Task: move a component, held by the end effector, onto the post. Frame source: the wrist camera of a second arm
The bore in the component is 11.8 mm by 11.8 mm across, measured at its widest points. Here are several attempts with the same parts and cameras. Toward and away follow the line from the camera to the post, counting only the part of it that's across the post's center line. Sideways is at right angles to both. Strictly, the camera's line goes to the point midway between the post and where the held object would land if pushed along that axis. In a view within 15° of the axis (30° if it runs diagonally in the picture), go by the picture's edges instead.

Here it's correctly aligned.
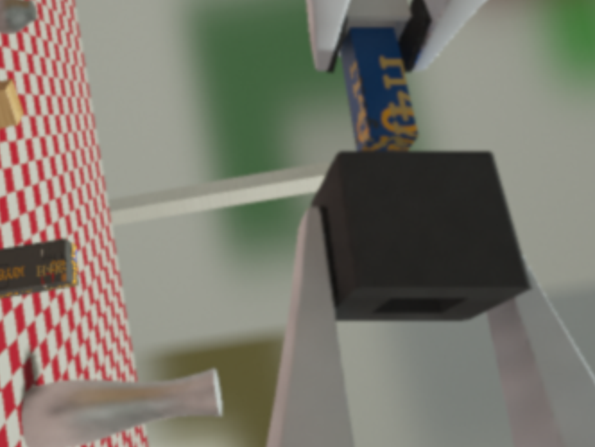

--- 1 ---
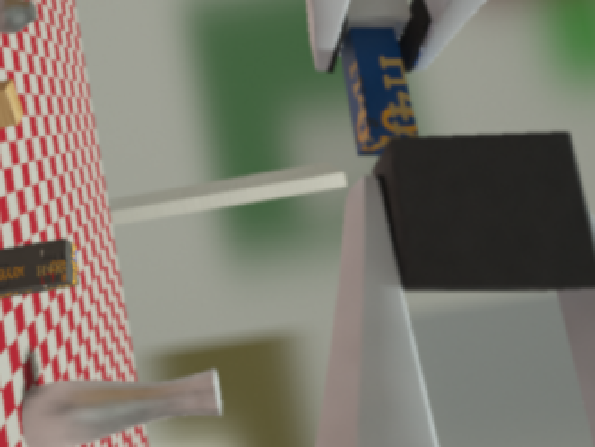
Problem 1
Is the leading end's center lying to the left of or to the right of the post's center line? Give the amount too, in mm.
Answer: Right, 11.2 mm
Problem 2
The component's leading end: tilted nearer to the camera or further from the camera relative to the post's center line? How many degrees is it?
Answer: Nearer, 10 degrees
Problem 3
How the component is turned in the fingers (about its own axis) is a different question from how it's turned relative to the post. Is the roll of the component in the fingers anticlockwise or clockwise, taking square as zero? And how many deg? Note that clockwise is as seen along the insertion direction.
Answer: Anticlockwise, 17 degrees
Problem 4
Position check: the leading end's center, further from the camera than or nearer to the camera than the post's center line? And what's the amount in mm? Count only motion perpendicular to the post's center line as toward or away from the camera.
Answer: Nearer, 6.1 mm
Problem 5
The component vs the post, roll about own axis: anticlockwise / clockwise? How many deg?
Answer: Anticlockwise, 10 degrees
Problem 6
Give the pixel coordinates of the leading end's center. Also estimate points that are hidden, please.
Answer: [458, 152]

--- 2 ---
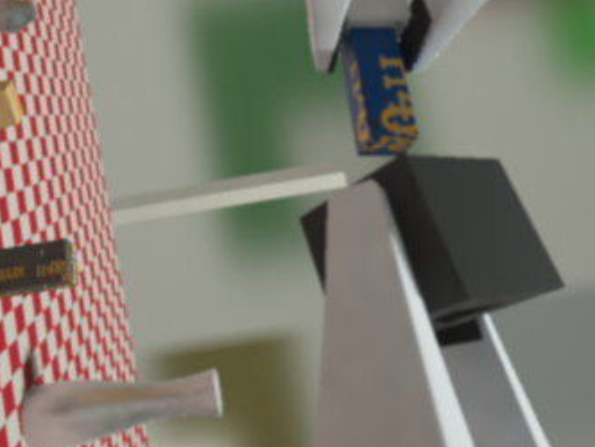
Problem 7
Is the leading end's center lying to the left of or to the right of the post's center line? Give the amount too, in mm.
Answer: Right, 0.3 mm
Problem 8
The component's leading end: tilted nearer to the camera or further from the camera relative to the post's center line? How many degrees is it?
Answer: Nearer, 4 degrees
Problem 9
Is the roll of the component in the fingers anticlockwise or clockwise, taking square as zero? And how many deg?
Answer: Anticlockwise, 24 degrees
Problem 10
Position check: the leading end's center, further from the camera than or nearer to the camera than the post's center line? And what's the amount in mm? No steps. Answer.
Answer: Nearer, 2.7 mm
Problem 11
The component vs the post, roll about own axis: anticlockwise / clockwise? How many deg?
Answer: Clockwise, 30 degrees
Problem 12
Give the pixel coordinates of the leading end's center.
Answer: [396, 188]

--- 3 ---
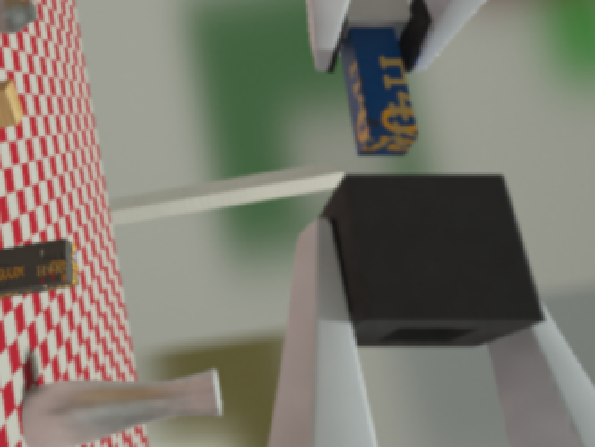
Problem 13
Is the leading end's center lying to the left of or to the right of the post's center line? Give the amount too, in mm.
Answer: Right, 0.5 mm
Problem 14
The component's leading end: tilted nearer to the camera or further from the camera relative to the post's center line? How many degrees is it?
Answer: 0 degrees
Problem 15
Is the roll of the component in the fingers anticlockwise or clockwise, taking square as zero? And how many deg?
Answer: Anticlockwise, 16 degrees
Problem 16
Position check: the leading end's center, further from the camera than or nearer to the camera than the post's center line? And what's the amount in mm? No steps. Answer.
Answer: Nearer, 1.3 mm
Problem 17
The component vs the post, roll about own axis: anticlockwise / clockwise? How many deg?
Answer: 0 degrees
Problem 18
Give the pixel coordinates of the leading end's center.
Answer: [400, 201]
